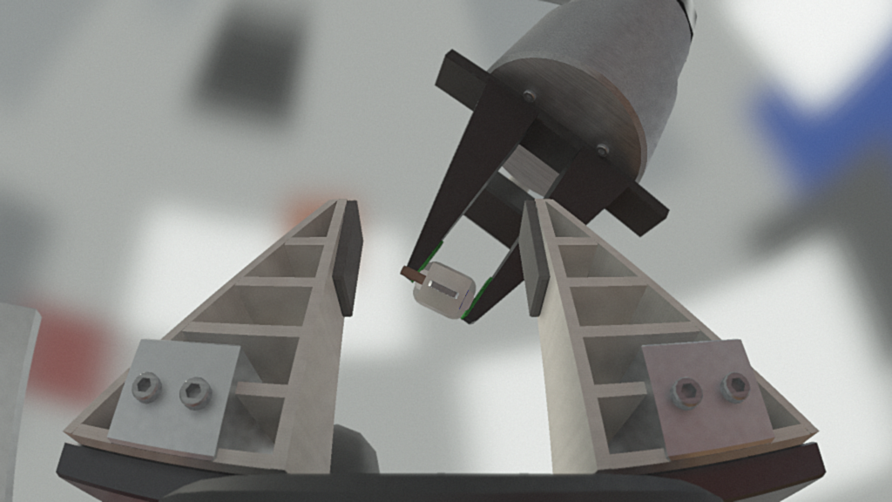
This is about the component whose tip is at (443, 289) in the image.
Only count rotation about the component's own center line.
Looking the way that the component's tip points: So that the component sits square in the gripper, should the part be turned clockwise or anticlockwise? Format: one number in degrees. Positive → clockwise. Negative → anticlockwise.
-11
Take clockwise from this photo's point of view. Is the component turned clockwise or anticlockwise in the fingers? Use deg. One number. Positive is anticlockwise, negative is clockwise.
11
